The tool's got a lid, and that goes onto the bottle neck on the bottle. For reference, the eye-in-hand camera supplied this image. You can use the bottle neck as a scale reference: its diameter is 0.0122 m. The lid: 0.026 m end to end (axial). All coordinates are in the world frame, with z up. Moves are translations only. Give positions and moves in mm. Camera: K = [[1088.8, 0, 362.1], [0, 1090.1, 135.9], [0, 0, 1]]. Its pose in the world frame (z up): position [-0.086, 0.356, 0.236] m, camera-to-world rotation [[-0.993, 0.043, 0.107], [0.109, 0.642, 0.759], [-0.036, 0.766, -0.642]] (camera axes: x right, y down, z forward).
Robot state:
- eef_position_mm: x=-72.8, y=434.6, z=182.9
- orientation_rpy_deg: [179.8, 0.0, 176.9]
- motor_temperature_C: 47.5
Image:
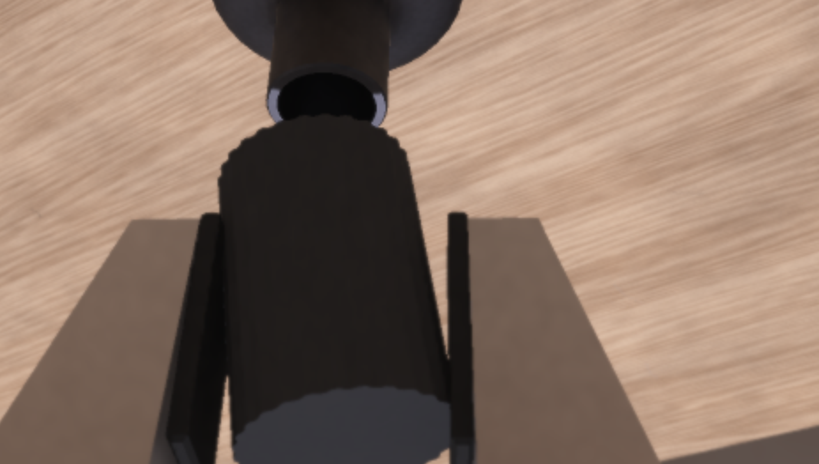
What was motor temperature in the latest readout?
47.5 C
